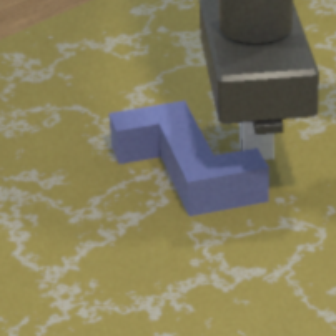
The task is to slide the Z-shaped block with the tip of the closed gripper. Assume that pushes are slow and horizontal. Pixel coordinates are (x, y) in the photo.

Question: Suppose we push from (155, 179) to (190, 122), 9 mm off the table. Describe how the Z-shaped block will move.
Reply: It slides, and turns clockwise by about 30° (seen from above).
